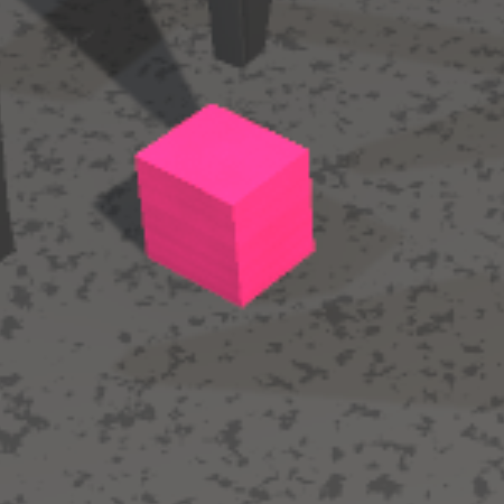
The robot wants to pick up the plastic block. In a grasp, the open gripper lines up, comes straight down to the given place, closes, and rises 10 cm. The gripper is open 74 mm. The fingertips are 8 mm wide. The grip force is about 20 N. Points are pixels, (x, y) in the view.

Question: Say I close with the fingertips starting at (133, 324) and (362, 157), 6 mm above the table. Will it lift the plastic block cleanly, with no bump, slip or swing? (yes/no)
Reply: yes
